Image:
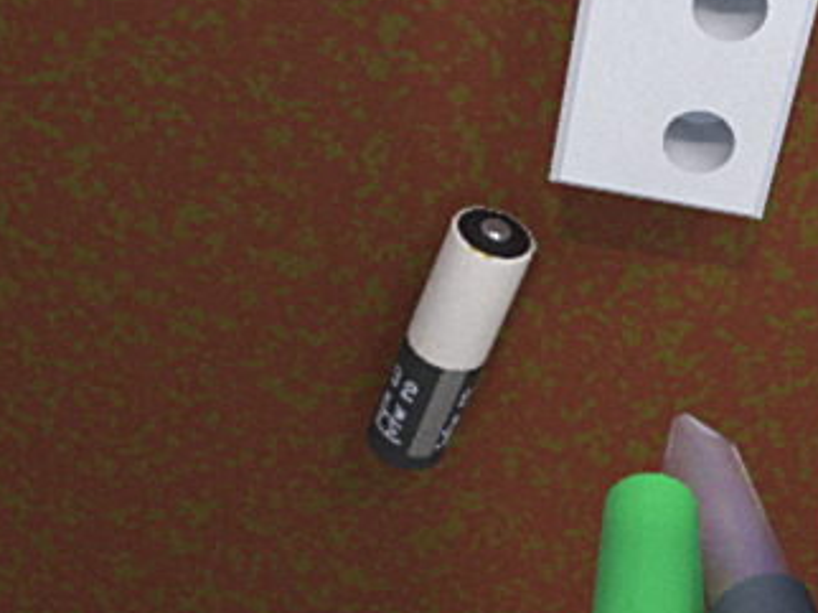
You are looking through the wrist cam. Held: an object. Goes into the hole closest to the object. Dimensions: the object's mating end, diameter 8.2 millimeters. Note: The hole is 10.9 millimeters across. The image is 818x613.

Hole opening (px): [698, 142]
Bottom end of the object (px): [682, 421]
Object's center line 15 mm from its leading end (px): [720, 517]
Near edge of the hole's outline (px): [700, 110]
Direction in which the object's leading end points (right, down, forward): [-0.30, -0.48, 0.82]
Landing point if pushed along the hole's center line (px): [700, 108]
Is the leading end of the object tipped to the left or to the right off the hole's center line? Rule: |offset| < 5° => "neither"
Left
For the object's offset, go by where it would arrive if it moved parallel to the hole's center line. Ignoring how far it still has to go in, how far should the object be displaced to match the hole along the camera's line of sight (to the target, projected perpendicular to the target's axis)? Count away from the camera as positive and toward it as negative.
+5.7 mm
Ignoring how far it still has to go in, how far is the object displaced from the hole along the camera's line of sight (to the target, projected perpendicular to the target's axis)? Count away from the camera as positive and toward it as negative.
-5.7 mm
